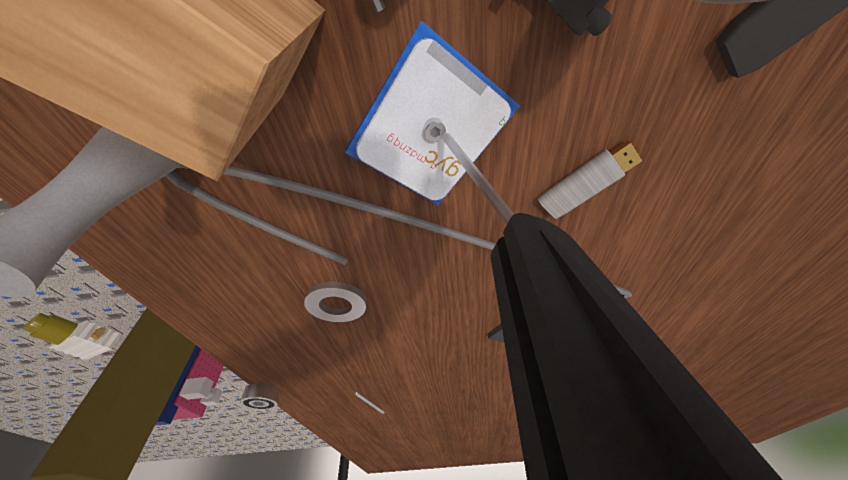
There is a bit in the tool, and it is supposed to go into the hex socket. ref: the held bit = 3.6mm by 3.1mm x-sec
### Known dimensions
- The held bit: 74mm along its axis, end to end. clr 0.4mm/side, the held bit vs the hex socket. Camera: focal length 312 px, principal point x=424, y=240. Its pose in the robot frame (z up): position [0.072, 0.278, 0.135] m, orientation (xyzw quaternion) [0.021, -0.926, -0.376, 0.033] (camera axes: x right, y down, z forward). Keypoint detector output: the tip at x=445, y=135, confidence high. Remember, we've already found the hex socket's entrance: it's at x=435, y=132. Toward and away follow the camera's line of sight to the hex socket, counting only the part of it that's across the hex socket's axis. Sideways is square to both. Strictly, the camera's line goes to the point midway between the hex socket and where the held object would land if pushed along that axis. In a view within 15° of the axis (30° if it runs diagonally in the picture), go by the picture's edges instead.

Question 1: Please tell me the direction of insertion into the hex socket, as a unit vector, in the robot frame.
[0.06, 0.10, -0.99]
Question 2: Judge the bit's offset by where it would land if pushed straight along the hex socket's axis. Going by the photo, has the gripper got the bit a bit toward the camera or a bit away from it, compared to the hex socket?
A bit away from the camera, 3.0 mm.
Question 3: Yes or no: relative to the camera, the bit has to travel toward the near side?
Yes
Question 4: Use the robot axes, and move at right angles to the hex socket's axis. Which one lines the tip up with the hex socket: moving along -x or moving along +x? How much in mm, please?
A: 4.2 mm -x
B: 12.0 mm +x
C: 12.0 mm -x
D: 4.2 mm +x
D
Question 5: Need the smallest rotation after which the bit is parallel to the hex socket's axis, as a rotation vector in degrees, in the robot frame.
[2, 9, 1]
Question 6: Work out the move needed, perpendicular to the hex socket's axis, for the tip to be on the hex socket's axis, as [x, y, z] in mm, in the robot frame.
[4.2, -1.2, 0.1]
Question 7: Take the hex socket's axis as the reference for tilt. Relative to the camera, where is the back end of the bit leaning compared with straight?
Away from the camera
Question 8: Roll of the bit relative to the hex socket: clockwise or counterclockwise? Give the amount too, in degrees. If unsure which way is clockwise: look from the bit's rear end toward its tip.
Can't tell exactly from this view: somewhere between 2° clockwise and 26° counterclockwise. I'd look again from closer, or from another side.
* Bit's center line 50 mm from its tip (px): x=497, y=203
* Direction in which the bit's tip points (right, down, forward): [-0.27, -0.64, 0.72]
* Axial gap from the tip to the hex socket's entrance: 0.4 mm
